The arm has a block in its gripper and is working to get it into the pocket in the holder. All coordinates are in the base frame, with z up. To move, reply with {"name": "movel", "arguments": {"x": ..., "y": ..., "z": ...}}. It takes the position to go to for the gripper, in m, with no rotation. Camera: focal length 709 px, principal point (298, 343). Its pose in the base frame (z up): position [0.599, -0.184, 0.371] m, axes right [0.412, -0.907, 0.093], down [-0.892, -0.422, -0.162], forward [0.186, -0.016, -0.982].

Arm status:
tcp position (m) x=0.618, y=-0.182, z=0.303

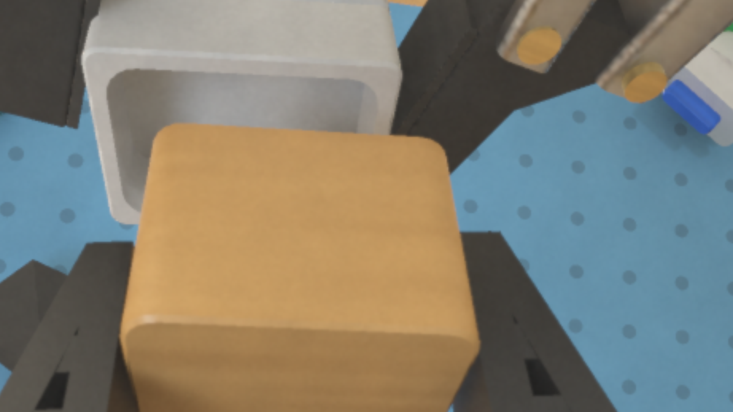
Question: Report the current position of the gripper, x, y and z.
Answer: x=0.618, y=-0.182, z=0.303
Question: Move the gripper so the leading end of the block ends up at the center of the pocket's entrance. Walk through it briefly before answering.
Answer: Now at x=0.618, y=-0.182, z=0.303
Move by x=0.005, y=0.009, z=-0.006
x: 0.618 + 0.005 = 0.623
y: -0.182 + 0.009 = -0.173
z: 0.303 - 0.006 = 0.297
So: {"name": "movel", "arguments": {"x": 0.623, "y": -0.173, "z": 0.297}}
